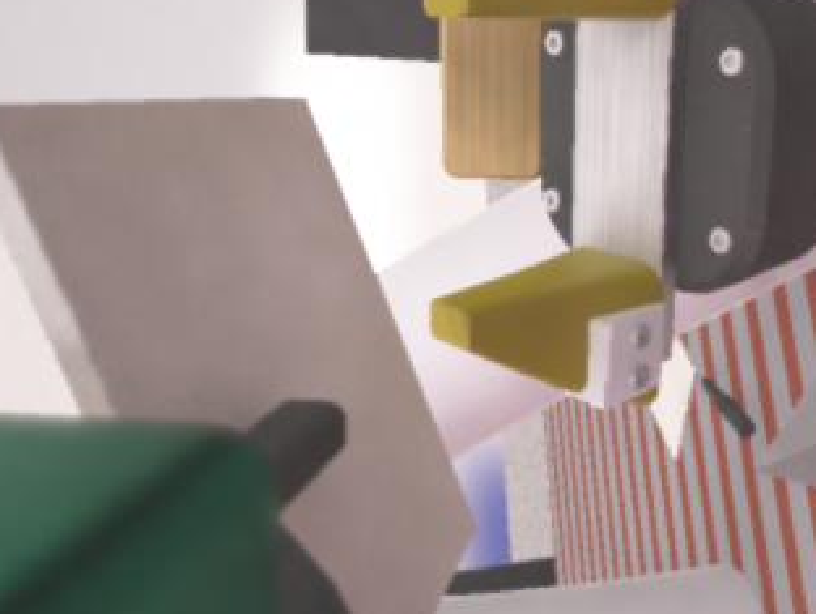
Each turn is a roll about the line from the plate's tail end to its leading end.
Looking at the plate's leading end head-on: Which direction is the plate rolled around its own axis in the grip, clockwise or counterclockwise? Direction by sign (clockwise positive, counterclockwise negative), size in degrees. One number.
22
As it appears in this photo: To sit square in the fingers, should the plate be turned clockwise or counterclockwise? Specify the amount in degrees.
clockwise, 22°
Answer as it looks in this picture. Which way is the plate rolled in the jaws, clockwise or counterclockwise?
counterclockwise
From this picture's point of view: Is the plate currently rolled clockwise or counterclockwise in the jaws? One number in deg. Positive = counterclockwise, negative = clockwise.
22
